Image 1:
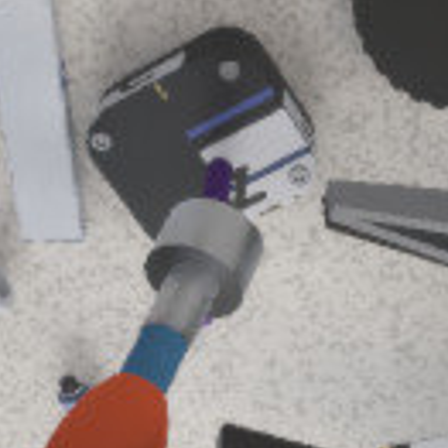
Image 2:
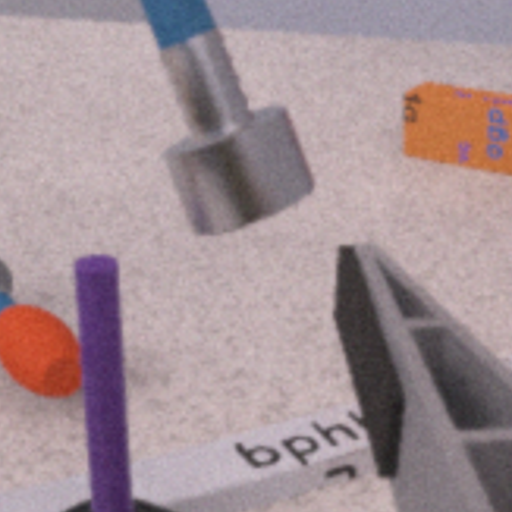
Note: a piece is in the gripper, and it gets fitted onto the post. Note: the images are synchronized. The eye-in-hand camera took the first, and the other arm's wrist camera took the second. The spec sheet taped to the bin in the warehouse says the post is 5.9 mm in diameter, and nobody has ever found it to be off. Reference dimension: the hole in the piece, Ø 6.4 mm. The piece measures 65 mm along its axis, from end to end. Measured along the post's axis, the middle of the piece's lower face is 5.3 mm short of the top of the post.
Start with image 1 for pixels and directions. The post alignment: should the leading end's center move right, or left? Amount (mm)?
1.2 mm left
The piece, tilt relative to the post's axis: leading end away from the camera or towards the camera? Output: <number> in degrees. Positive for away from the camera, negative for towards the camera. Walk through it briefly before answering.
Leading end at (216, 235)
30 mm back along its center line: (150, 368)
If it were straight, that would be at (201, 340)
The difference has a component of 43.1 px away from the camera
At about 5.15 px/mm, that's 43.1 / 5.15 = 8.4 mm
Its rear end leans asin(8.4 / 30) = 16° that way, so its leading end points towards the camera
Answer: -16
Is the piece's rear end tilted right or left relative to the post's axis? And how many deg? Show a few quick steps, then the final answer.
Leading end at (216, 235)
30 mm back along its center line: (150, 368)
If it were straight, that would be at (201, 340)
The difference has a component of 47.3 px left
At about 6.58 px/mm, that's 47.3 / 6.58 = 7.2 mm
Its rear end leans asin(7.2 / 30) = 14° that way, so its leading end points right
Answer: 14° left
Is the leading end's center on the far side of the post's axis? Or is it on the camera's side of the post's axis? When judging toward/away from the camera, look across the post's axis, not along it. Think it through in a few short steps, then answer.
Image 1: leading end at (216, 235), post at (198, 315)
Image 2: leading end at (254, 209), post at (95, 263)
Let g be the gap along the axis, d the offset away from image 1's camera, and s the offset to the right in image 1
s ≈ 1.2 mm
In image 1 it looks -14.0 mm out along the axis: 0.59 g + 0.81 d = -14.0
In image 2 it looks 5.6 mm out along the axis: 0.92 g - 0.06 d - 0.4 s = 5.6
Solving: g = 5.2 mm, d = -21.1 mm
Answer: camera's side
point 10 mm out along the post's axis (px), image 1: (193, 347)
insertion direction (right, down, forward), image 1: [0.16, -0.56, 0.81]
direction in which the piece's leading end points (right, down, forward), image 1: [0.41, -0.71, 0.57]
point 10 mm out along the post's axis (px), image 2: (91, 192)
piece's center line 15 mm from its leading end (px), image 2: (213, 104)
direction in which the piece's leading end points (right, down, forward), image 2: [0.37, 0.93, 0.04]
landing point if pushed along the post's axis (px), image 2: (255, 246)
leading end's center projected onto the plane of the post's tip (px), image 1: (218, 219)
